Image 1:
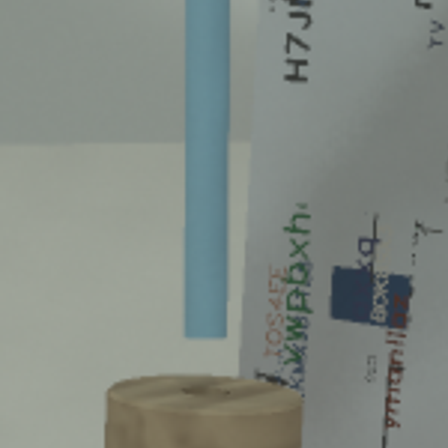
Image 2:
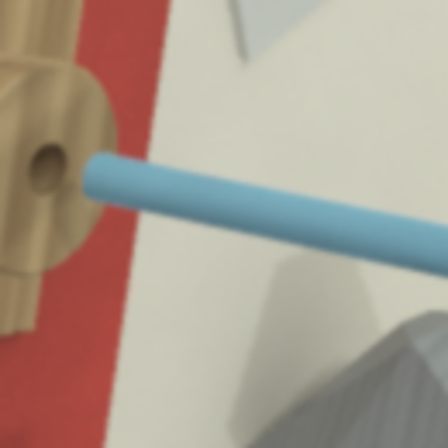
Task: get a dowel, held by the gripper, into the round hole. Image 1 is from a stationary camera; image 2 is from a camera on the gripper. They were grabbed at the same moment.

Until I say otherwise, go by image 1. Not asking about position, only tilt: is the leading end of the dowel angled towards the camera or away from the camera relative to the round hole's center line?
towards
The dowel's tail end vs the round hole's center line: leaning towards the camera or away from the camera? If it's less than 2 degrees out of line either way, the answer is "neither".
away
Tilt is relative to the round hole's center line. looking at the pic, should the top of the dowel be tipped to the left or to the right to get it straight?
right
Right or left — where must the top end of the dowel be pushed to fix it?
It must be pushed to the right.
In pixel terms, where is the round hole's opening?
(205, 391)
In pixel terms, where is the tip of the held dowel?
(205, 337)
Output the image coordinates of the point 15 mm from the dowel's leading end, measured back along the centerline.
(206, 172)
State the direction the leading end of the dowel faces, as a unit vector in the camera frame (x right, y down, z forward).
[0.00, 0.97, 0.25]
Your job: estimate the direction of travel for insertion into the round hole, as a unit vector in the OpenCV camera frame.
[-0.04, 0.95, 0.31]
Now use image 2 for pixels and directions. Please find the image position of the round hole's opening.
(48, 169)
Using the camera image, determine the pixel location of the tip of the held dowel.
(97, 176)
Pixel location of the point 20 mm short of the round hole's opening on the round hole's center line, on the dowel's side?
(243, 209)
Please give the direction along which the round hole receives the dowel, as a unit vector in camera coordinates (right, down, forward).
[-0.92, -0.12, 0.38]
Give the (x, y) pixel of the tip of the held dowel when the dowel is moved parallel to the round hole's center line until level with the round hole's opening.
(49, 166)
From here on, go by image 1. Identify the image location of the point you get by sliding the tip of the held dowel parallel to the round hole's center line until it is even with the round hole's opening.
(202, 391)
